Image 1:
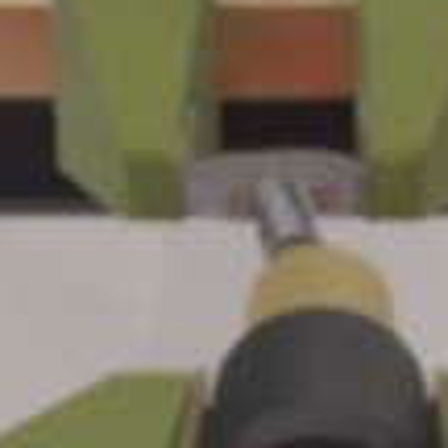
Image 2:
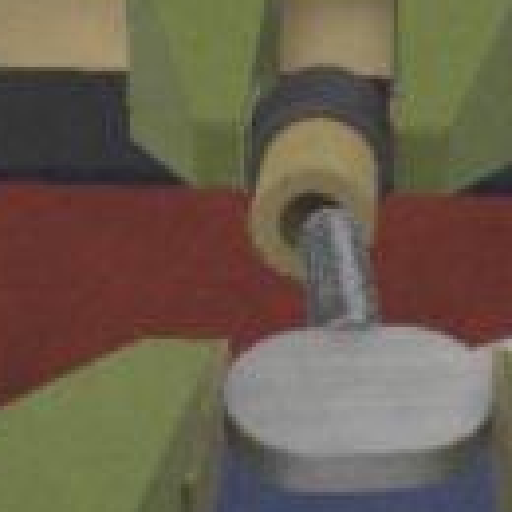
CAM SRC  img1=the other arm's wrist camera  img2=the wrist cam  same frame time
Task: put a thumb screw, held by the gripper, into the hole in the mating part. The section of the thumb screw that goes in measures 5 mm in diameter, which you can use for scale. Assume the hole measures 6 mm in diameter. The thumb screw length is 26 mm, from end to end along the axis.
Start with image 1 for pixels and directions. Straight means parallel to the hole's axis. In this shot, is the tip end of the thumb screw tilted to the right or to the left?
It's tilted to the right.

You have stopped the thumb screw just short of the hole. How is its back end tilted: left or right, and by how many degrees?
Left, 7°

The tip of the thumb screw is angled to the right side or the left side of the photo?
It is angled to the right side.

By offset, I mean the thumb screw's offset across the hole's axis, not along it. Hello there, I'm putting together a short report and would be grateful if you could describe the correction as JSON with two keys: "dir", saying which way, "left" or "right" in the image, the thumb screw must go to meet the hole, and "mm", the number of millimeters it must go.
{"dir": "right", "mm": 1.7}

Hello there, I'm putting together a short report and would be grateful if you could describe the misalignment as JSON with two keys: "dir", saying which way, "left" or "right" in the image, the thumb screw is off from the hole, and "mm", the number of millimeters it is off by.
{"dir": "left", "mm": 1.7}

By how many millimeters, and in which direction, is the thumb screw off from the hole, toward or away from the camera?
1.5 mm toward the camera

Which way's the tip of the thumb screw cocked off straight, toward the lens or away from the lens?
Toward

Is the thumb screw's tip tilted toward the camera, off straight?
Yes.
